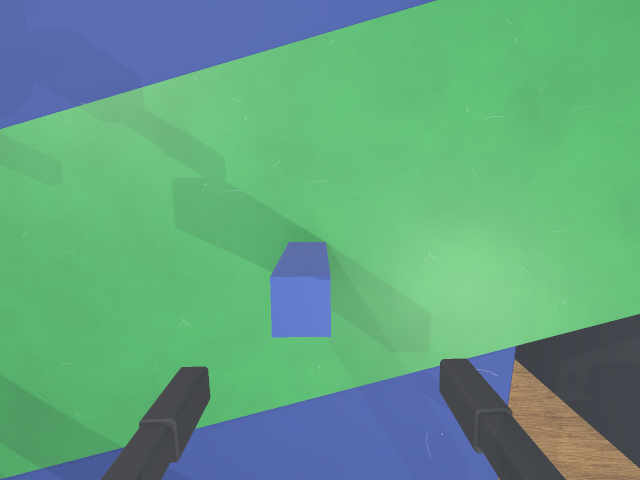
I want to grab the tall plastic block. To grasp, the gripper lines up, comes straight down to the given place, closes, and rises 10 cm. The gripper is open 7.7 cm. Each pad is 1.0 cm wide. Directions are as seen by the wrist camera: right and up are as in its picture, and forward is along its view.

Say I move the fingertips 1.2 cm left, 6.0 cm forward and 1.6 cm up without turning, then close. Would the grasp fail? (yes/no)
no

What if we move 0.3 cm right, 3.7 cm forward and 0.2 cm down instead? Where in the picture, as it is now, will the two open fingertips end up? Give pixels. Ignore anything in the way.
(243, 353) and (418, 347)

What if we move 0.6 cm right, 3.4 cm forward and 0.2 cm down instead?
(246, 355) and (425, 349)

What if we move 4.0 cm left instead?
(89, 383) and (318, 376)

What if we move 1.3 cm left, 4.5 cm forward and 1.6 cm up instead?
(211, 309) and (378, 304)

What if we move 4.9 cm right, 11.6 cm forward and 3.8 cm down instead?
(338, 370) and (455, 367)

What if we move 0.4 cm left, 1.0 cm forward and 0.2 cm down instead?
(208, 377) and (419, 371)

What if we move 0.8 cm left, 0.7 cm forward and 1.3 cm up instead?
(192, 339) and (409, 332)

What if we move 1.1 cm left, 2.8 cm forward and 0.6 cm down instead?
(203, 370) and (388, 364)
